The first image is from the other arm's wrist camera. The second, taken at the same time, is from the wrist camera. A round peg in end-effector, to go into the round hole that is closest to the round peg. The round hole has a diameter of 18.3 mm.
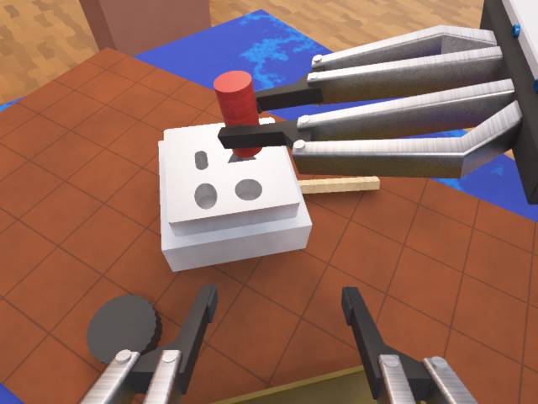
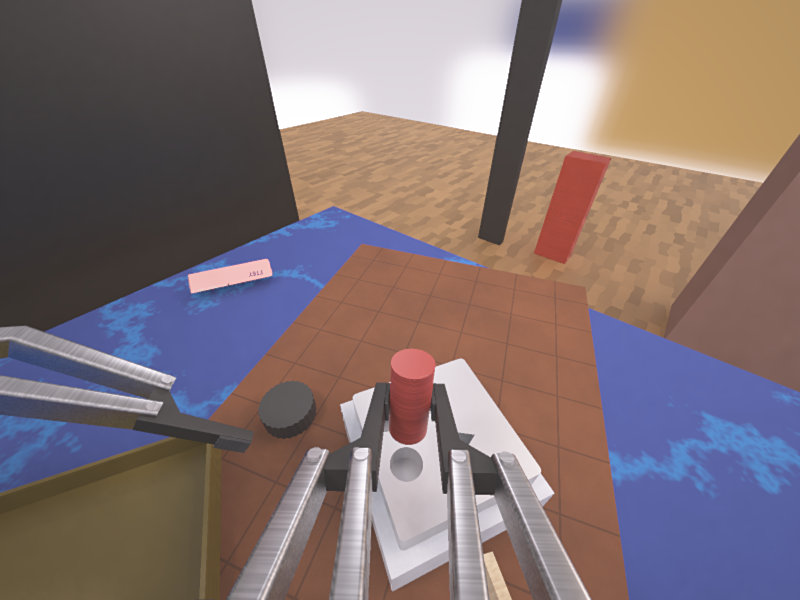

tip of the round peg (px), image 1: (247, 146)
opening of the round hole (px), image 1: (248, 189)
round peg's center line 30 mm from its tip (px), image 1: (236, 99)
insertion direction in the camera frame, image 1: [-0.04, 0.57, 0.82]
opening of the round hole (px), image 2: (406, 463)
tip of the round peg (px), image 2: (407, 427)
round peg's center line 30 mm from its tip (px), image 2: (411, 381)
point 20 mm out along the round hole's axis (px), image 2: (407, 447)
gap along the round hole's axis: 39.7 mm
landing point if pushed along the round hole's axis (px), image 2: (406, 463)
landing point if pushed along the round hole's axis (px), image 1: (248, 189)
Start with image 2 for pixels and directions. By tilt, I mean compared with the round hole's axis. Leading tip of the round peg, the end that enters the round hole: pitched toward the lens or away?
Toward the lens
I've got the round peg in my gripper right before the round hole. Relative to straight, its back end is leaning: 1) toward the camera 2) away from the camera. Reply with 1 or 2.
2
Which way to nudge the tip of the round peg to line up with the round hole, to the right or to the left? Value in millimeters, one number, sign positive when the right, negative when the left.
0.0
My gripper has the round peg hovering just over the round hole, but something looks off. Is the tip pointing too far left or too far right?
Too far left.
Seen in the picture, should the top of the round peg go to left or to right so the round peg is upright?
left
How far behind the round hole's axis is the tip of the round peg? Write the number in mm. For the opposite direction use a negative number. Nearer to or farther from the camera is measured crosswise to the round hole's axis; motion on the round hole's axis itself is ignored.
0.0
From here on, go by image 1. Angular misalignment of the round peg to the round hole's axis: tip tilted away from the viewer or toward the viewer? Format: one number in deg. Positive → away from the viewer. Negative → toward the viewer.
-4
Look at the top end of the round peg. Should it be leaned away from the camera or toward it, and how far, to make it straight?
Toward the camera, 4 degrees
